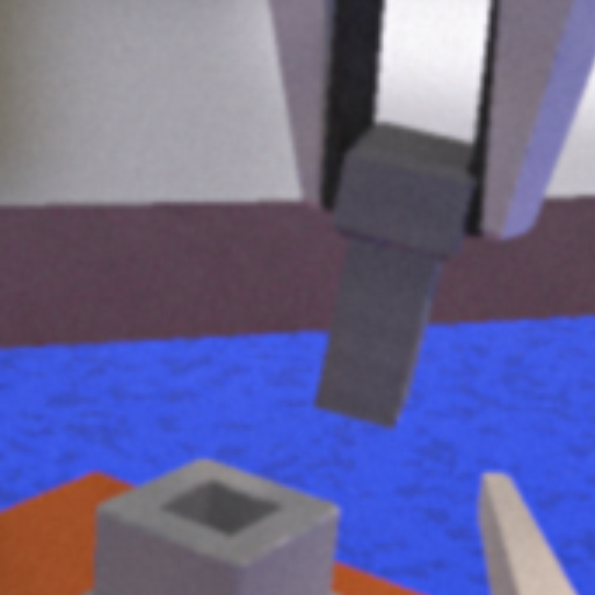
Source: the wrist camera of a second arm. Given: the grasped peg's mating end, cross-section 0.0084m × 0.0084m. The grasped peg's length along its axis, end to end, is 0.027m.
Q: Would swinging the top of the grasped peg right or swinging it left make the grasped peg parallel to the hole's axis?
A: Left

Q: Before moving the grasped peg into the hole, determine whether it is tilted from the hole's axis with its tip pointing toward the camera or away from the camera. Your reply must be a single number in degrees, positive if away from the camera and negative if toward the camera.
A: 6

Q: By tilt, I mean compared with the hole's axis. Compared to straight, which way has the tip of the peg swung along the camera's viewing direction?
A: Away from the camera

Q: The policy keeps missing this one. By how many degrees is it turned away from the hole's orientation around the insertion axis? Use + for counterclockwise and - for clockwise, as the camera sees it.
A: 20°

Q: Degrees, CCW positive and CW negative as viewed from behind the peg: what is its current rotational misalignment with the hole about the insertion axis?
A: 20°

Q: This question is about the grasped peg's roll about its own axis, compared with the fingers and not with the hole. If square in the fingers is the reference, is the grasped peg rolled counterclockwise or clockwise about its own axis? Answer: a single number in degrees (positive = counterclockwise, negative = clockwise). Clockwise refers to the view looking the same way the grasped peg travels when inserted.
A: 20
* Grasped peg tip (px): (361, 402)
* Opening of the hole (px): (219, 505)
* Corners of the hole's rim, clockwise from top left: (155, 505), (210, 479), (283, 505), (230, 534)
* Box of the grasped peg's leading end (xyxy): [312, 376, 408, 430]
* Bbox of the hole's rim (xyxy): [155, 479, 283, 534]
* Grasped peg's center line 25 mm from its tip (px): (416, 167)
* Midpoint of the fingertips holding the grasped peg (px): (414, 219)
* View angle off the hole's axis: 65°
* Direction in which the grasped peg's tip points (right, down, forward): [-0.16, 0.86, 0.48]
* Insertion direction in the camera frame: [-0.07, 0.92, 0.39]
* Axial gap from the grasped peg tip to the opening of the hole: 12 mm
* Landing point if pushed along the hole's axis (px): (349, 509)
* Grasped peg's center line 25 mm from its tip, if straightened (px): (389, 158)
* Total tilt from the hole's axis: 8°
